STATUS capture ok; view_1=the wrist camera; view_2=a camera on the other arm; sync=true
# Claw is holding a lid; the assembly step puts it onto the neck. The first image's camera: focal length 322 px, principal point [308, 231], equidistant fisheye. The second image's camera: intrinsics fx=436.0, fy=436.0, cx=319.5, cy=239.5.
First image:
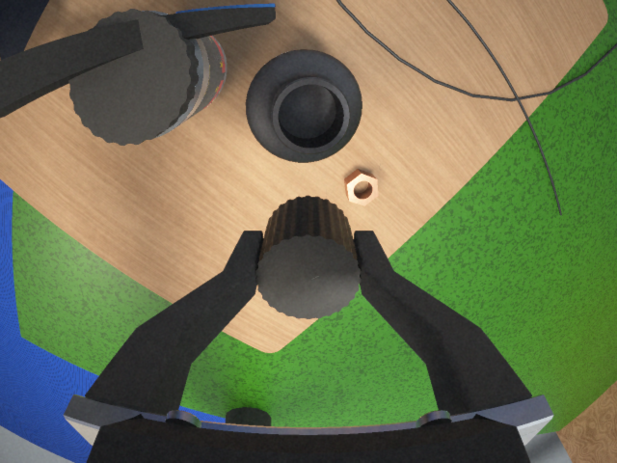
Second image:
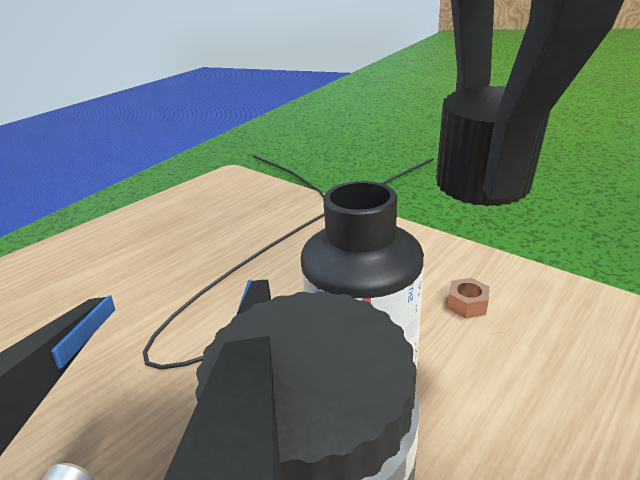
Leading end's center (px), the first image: [308, 234]
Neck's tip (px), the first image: [311, 116]
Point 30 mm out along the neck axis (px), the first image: [325, 137]
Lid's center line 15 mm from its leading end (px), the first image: [308, 258]
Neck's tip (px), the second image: [359, 195]
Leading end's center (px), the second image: [482, 181]
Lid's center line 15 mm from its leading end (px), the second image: [489, 140]
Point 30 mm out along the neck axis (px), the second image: [357, 108]
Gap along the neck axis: 2.9 mm
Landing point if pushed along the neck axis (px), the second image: [481, 189]
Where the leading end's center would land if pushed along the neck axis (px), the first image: [307, 231]

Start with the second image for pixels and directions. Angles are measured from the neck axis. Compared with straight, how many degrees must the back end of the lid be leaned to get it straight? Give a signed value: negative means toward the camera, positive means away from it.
+6°

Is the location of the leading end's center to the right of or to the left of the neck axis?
Right
